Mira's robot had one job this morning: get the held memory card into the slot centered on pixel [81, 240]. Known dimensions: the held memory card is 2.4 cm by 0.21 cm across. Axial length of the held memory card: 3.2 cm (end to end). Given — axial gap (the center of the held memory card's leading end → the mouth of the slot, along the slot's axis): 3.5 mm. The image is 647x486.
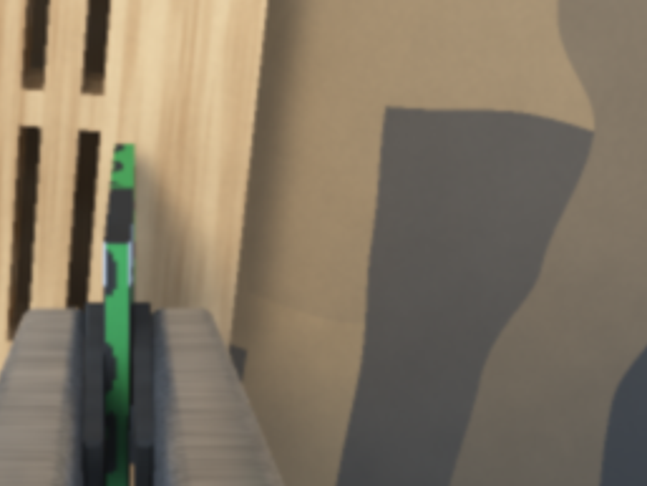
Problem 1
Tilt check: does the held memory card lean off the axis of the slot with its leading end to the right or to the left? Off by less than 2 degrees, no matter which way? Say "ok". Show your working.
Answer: Leading end at (124,254)
30 mm back along its center line: (117,376)
If it were straight, that would be at (126,377)
The difference has a component of 8.9 px to the left
At about 12.45 px/mm, that's 8.9 / 12.45 = 0.7 mm
Its rear end leans asin(0.7 / 30) = 1° that way, so its leading end points to the right
Final answer: ok

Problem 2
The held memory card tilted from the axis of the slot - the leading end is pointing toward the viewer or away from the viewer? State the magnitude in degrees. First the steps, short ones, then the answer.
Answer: If it were straight, the held memory card would be seen about 19° from end-on
It's seen about 19° from end-on
Its rear end leans 19 - 19 = 0°
Final answer: 0 degrees

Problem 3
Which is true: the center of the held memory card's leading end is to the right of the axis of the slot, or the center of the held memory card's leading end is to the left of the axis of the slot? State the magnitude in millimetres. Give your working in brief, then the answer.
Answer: Leading end at (124,254), slot at (81,240)
Gap along the axis ≈ 3.5 mm
Pushed straight in, it lands at (124,244)
Its miss has a component of 43.1 px to the right
Scale that way ≈ 9.32 px/mm
Offset = 43.1 / 9.32 = 4.6 mm
Final answer: 4.6 mm right

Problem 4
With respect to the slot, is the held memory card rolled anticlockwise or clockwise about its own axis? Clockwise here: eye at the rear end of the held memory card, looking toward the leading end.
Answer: anticlockwise

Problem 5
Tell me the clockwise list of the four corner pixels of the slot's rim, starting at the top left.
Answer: (78,129), (101,131), (84,346), (62,344)

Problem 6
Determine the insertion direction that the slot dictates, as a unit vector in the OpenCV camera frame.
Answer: [0.00, -0.25, 0.97]

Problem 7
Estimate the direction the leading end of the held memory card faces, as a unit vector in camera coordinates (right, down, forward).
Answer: [0.02, -0.25, 0.97]

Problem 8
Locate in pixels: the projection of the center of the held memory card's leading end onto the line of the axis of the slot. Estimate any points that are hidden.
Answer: (80,251)
